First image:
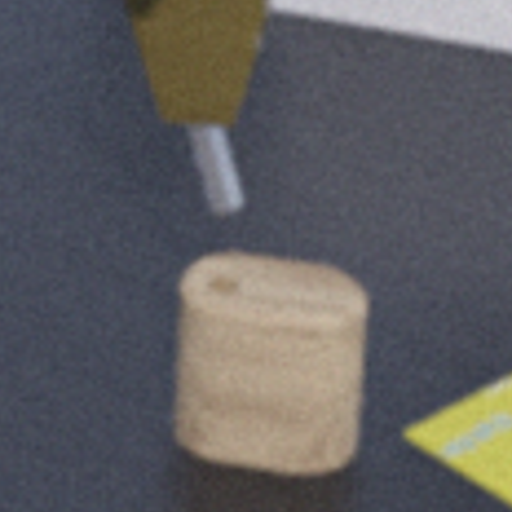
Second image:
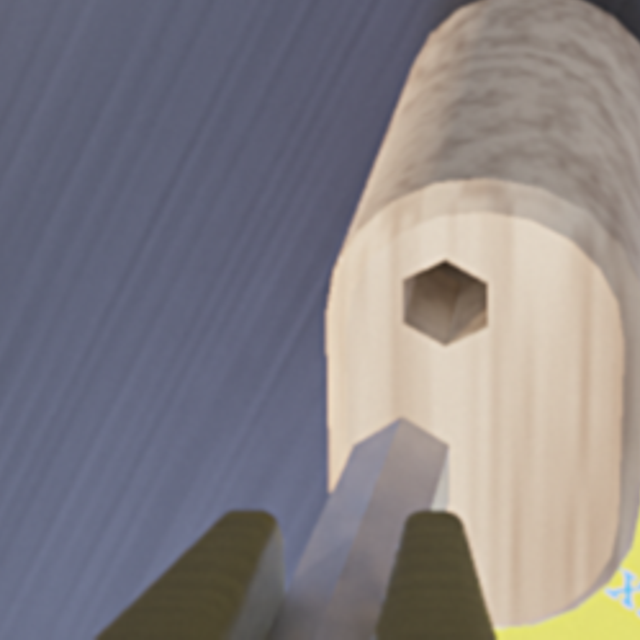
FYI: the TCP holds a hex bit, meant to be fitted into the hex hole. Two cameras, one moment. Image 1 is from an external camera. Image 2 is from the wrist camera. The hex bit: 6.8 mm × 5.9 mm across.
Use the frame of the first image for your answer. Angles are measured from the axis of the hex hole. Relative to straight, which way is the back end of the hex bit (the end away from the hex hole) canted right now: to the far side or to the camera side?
Far side
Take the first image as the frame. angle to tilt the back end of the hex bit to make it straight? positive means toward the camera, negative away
+5.1°
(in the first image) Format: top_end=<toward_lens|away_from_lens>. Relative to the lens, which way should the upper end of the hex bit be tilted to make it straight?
top_end=toward_lens
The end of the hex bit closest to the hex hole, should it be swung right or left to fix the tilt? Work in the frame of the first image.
It should be swung left.
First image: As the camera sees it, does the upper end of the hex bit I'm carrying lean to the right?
No
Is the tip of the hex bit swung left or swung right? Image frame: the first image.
It's swung right.
